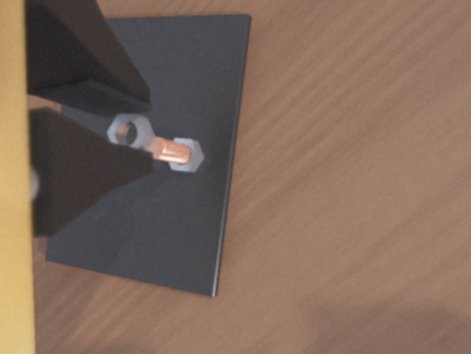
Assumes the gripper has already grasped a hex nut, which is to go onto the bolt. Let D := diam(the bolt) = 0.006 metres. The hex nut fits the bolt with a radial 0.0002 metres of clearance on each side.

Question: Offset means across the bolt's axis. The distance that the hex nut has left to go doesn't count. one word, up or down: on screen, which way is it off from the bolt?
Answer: up

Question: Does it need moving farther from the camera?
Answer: No.

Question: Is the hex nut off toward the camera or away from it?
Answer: away

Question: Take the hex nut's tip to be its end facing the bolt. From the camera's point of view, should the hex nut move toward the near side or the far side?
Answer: Toward the near side.
